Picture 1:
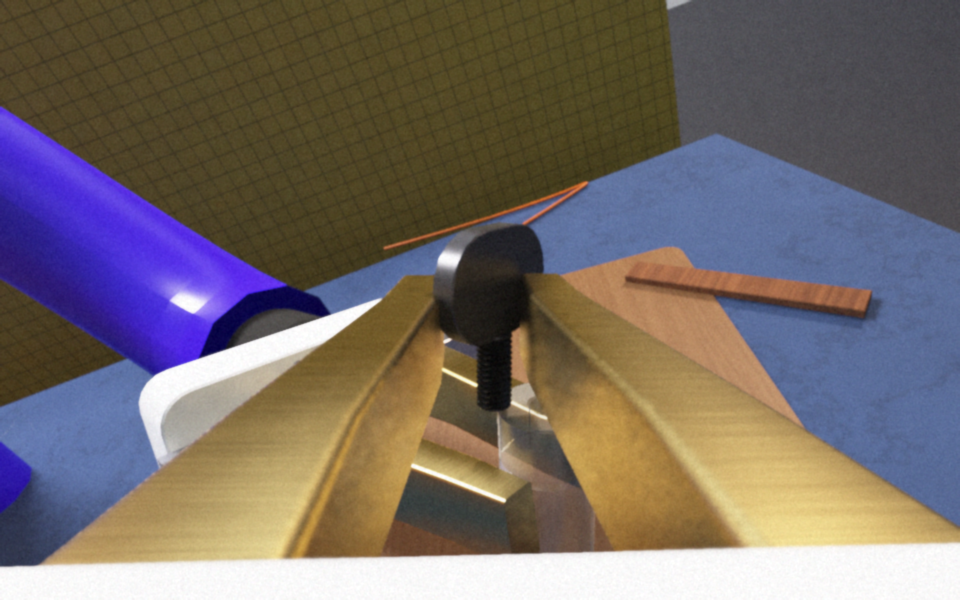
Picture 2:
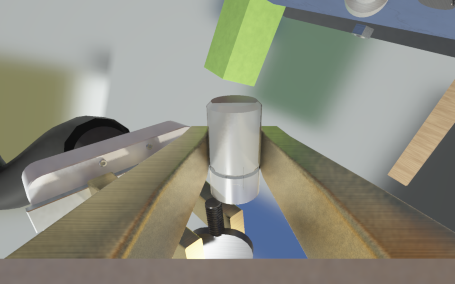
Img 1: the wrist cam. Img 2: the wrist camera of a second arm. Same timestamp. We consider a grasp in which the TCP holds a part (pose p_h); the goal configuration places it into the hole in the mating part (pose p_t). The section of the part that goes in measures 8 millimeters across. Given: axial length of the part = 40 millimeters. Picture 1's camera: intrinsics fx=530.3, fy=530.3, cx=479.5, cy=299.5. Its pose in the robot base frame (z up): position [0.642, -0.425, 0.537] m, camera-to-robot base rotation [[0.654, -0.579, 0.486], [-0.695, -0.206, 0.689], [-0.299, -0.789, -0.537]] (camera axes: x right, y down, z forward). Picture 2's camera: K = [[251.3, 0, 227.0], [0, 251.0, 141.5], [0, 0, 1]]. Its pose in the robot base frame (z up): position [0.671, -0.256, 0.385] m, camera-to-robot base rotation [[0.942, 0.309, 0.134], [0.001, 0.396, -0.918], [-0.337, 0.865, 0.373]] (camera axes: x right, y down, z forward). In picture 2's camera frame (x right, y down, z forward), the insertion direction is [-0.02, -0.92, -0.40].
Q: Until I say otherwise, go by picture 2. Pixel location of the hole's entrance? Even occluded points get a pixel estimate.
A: [234, 189]
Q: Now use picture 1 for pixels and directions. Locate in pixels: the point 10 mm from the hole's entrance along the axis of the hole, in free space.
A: [546, 364]
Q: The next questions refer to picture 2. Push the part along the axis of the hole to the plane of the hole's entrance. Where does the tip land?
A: [212, 198]
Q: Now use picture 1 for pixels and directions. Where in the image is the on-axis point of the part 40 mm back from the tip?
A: [494, 226]
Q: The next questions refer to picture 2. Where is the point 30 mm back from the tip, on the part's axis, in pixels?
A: [219, 251]
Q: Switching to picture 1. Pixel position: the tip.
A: [494, 404]
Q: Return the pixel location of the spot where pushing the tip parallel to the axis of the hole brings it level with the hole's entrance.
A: [494, 411]
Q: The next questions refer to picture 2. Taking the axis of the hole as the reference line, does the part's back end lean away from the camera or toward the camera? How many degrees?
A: Toward, 0.9 deg
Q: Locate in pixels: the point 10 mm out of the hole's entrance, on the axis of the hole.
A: [235, 206]
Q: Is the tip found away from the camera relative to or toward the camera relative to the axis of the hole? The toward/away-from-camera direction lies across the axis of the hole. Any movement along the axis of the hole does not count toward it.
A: Toward
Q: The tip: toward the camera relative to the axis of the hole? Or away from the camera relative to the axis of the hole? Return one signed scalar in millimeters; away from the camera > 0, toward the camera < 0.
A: -6.6
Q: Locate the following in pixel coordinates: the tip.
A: [213, 202]
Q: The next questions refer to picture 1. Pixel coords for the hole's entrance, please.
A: [546, 404]
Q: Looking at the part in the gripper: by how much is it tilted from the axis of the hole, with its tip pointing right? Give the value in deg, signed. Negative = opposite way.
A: -2.2
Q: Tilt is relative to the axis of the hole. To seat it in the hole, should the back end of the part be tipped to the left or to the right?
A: left
